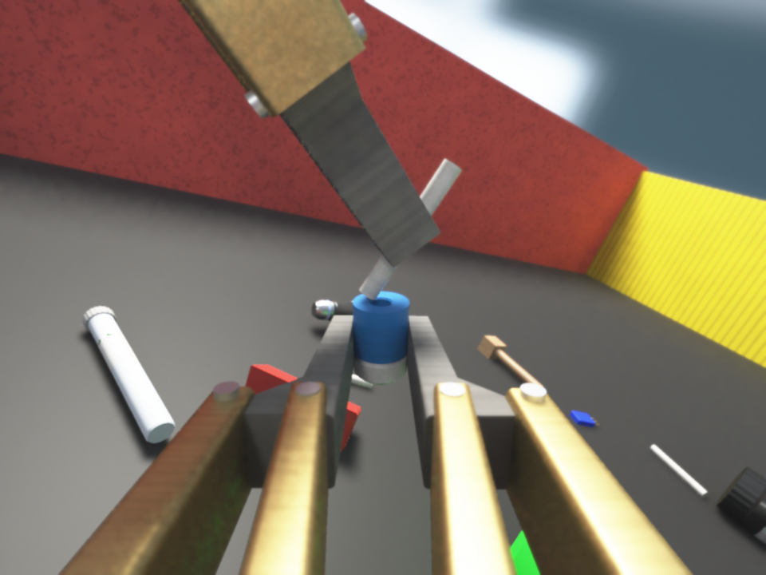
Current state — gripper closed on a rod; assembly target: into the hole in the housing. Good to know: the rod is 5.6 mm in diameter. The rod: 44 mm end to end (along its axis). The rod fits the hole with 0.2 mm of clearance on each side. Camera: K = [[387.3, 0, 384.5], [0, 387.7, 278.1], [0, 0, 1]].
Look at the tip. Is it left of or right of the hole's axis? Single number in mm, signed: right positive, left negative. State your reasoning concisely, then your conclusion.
Tip at (367, 294), hole at (381, 301)
Gap along the axis ≈ 1.7 mm
Pushed straight in, it lands at (367, 299)
Its miss has a component of 13.6 px left
Scale that way ≈ 3.37 px/mm
Offset = 13.6 / 3.37 = 4.0 mm
Answer: -4.0
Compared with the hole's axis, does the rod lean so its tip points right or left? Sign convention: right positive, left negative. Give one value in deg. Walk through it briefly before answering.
Tip at (367, 294)
30 mm back along its center line: (424, 208)
If it were straight, that would be at (367, 191)
The difference has a component of 57.7 px right
At about 3.62 px/mm, that's 57.7 / 3.62 = 15.9 mm
Its tail end leans asin(15.9 / 30) = 32° that way, so its tip points left
Answer: -32
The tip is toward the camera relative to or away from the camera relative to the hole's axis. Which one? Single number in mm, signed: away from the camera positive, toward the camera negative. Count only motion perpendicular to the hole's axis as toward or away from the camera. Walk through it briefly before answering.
Tip at (367, 294), hole at (381, 301)
Gap along the axis ≈ 1.7 mm
Pushed straight in, it lands at (367, 299)
Its miss has a component of 2.1 px away from the camera
Scale that way ≈ 1.29 px/mm
Offset = 2.1 / 1.29 = 1.6 mm
Answer: 1.6
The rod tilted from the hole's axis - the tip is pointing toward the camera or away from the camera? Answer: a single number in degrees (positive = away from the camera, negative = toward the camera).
-3
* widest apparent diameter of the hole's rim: 20 px
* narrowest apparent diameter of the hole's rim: 8 px
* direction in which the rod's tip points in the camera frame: [-0.54, 0.81, 0.23]
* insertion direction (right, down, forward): [-0.01, 0.94, 0.33]
